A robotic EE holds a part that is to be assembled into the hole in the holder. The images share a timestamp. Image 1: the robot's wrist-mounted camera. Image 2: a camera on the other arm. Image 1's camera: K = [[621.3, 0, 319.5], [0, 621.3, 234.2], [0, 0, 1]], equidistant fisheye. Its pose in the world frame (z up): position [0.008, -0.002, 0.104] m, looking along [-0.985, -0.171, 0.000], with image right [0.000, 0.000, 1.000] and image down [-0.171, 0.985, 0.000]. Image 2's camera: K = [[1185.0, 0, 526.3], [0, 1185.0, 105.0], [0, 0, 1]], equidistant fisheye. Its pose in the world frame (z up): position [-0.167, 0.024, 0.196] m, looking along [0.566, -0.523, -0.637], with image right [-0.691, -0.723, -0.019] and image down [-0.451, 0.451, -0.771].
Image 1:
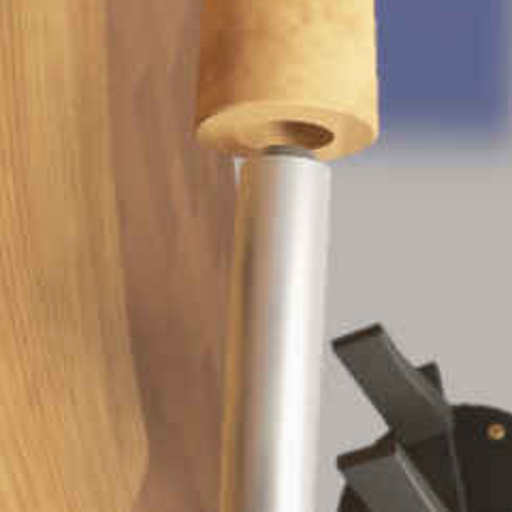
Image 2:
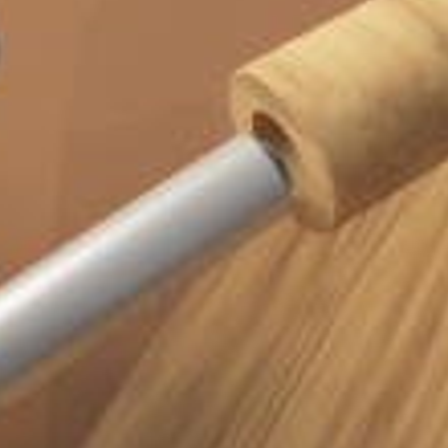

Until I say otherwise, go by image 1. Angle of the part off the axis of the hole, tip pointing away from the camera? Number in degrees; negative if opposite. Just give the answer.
-1

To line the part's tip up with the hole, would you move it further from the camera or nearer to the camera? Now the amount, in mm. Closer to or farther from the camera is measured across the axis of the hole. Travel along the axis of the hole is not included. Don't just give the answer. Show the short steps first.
Image 1: tip at (285, 153), hole at (285, 137)
Image 2: tip at (276, 167), hole at (279, 154)
Let g be the gap along the axis, d the offset away from image 1's camera, and s the offset to the right in image 1
s ≈ 0.1 mm
In image 1 it looks 2.1 mm out along the axis: 0.95 g + 0.32 d = 2.1
In image 2 it looks 1.1 mm across the axis (down is positive): 0.73 d - 0.68 s = 1.1
Solving: g = 1.7 mm, d = 1.6 mm
Final answer: Nearer, 1.6 mm

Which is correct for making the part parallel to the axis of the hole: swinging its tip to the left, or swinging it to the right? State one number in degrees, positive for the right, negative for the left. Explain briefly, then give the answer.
Tip at (285, 153)
30 mm back along its center line: (272, 391)
If it were straight, that would be at (284, 391)
The difference has a component of 11.9 px to the left
At about 8.16 px/mm, that's 11.9 / 8.16 = 1.5 mm
Its tail end leans asin(1.5 / 30) = 3° that way, so its tip points to the right
Final answer: -3
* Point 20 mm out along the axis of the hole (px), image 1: (283, 296)
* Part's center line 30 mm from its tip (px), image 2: (72, 300)
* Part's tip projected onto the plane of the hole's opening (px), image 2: (287, 161)
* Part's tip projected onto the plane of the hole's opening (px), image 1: (286, 141)

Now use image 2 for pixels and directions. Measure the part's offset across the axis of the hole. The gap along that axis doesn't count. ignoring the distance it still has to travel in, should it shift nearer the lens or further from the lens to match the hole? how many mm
further from the lens, 1.2 mm

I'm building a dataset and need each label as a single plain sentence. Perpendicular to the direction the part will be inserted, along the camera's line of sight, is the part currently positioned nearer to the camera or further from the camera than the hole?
It is positioned nearer to the camera.
